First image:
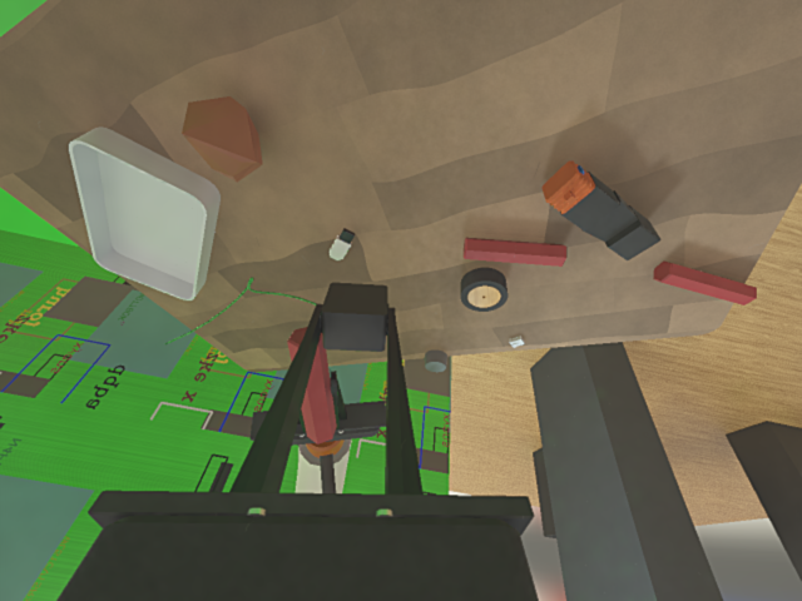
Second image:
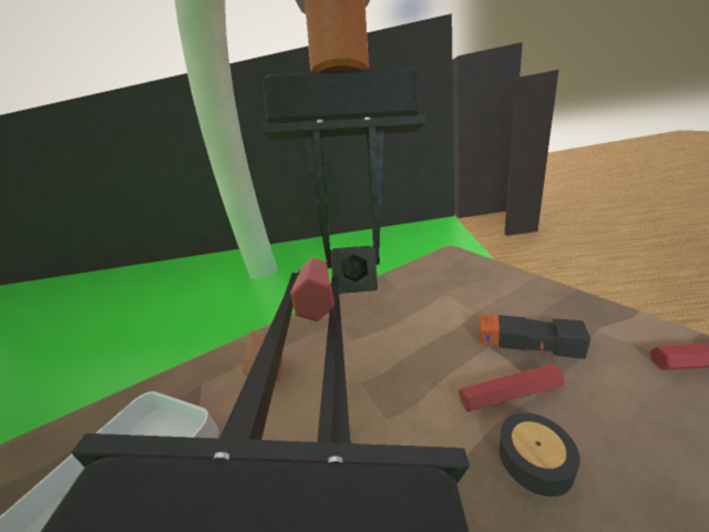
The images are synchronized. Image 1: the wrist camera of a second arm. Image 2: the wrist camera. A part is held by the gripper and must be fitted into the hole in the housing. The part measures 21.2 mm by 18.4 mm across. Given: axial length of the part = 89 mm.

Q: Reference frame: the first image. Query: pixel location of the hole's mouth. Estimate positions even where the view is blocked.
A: (357, 335)
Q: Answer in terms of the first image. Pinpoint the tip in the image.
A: (305, 335)
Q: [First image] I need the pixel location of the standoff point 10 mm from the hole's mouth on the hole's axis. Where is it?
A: (357, 348)
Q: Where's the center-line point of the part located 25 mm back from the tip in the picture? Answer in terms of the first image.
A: (311, 366)
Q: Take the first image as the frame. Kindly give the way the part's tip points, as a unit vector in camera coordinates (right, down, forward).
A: [0.02, -0.85, -0.52]
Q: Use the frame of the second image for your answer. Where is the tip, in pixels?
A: (315, 270)
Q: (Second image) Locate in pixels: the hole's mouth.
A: (355, 269)
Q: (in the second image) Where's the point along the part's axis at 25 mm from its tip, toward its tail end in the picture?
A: (315, 276)
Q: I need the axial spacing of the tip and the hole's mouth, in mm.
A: 0.8
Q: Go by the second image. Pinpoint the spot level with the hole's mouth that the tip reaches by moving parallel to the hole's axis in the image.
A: (315, 270)
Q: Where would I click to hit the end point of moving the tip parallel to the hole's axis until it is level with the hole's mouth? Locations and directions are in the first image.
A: (305, 334)
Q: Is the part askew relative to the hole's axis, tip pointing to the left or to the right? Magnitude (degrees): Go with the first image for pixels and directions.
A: 4 degrees left
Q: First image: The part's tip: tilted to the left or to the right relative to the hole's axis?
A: Left
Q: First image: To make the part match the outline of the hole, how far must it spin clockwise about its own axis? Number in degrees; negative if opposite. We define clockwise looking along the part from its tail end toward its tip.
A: +7
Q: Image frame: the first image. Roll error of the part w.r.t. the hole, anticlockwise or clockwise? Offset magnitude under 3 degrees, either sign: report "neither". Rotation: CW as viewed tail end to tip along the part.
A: Anticlockwise
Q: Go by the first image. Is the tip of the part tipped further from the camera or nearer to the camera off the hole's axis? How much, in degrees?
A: 1 degree nearer
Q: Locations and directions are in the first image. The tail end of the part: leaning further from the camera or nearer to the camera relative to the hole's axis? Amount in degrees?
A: 1 degree further
